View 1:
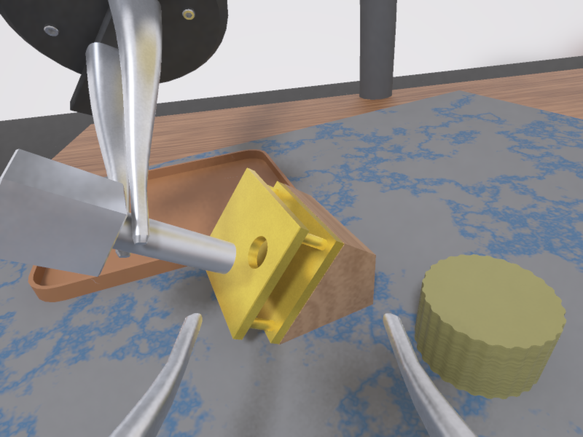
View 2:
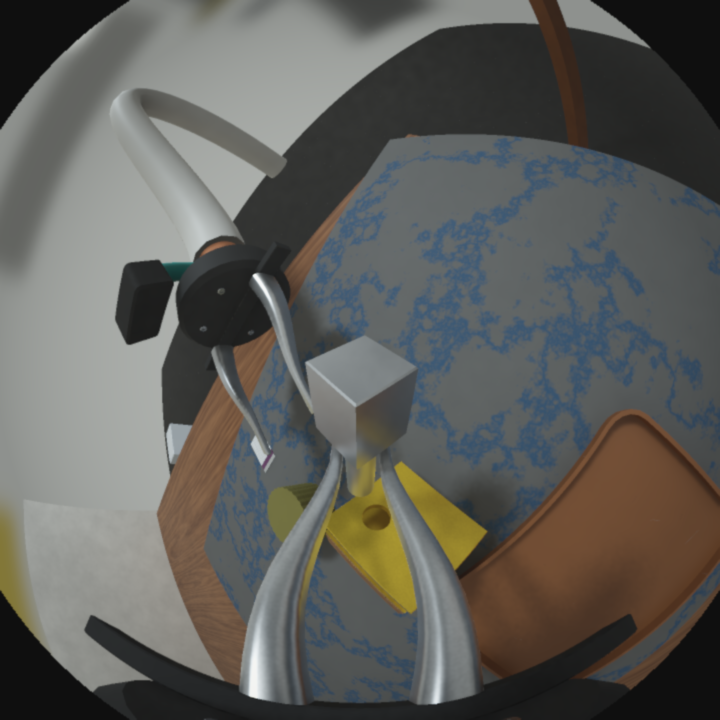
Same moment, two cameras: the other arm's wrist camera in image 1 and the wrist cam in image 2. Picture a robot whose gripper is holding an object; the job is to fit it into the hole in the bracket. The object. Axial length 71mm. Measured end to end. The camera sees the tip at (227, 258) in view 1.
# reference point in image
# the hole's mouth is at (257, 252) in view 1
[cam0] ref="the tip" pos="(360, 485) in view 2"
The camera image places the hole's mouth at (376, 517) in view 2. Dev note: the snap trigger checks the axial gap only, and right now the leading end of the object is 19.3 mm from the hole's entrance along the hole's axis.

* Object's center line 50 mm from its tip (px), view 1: (83, 220)
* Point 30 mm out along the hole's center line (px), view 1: (194, 234)
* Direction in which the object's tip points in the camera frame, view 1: [0.76, 0.29, 0.58]
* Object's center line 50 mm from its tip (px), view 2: (360, 415)
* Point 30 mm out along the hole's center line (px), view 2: (380, 493)
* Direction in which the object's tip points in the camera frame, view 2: [0.00, 0.80, 0.60]
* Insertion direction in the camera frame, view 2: [0.00, 0.80, 0.60]
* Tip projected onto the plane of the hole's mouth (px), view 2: (360, 500)
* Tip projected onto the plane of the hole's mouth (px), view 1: (267, 268)

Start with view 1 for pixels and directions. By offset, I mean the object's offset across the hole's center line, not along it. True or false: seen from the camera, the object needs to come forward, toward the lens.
False

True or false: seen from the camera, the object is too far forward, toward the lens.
True
